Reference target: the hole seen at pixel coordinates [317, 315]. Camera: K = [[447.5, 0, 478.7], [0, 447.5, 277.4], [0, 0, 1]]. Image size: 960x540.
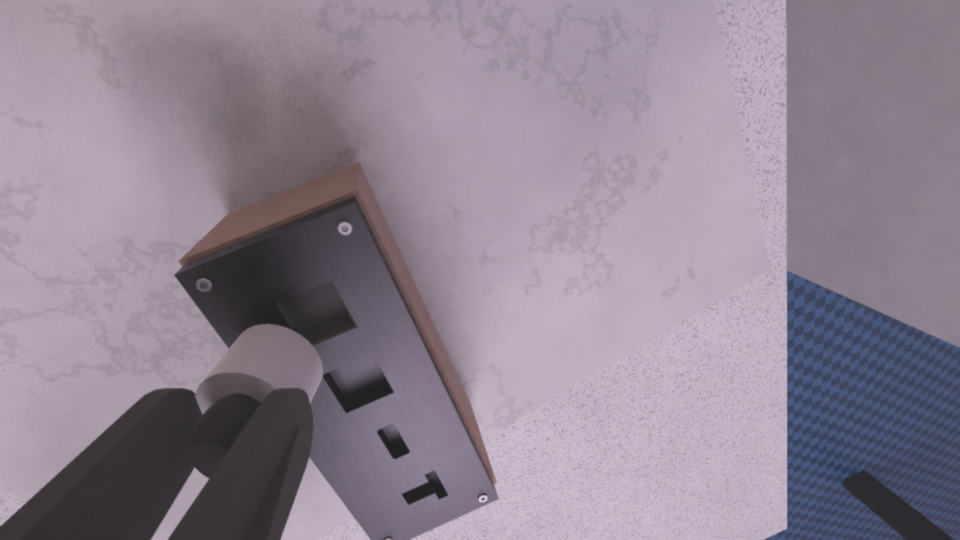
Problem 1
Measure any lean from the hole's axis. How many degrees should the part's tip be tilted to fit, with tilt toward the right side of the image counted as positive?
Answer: -11°

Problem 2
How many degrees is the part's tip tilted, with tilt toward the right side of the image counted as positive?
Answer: 11°

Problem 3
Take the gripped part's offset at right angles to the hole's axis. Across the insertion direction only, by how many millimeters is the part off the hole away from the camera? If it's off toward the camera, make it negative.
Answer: +11 mm

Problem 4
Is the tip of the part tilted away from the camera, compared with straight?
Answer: No

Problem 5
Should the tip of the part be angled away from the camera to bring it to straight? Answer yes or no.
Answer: yes

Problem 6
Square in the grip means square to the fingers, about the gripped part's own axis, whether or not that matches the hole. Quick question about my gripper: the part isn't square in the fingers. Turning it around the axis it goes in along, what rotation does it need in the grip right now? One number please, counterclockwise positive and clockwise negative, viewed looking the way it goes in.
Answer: -18°

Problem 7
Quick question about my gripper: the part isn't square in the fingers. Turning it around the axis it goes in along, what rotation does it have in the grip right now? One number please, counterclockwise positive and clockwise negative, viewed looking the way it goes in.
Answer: 18°

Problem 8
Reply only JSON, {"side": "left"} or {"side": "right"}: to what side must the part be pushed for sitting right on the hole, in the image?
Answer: {"side": "right"}

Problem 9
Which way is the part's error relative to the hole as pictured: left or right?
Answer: Left

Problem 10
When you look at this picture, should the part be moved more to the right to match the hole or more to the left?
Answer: right
